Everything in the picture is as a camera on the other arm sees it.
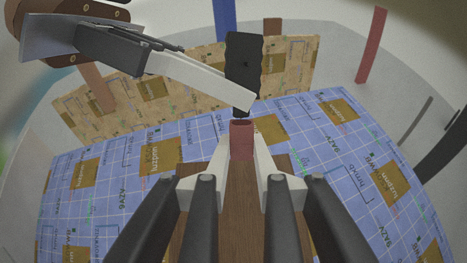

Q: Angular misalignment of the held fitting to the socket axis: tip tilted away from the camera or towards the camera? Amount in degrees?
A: Towards, 3 degrees
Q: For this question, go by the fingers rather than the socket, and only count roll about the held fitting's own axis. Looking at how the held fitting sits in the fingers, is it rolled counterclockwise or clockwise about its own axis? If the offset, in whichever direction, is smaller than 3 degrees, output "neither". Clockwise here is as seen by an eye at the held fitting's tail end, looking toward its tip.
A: Counterclockwise
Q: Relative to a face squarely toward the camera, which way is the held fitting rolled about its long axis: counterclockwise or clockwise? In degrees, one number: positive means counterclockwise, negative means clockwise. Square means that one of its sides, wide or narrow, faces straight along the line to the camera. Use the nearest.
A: 25
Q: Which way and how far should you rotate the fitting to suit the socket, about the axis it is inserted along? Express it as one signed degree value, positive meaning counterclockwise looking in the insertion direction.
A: -24°
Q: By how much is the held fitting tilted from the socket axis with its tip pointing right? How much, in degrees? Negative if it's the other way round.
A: -3
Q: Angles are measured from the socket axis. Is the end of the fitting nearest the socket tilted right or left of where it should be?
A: left
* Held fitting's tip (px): (241, 116)
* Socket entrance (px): (241, 122)
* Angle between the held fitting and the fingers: 66 degrees
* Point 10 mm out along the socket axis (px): (241, 106)
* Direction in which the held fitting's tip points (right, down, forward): [-0.04, 0.91, 0.41]
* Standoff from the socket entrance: 2.4 mm
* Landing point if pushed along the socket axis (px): (241, 119)
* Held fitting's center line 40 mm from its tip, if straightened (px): (240, 47)
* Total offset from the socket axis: 4.0 mm
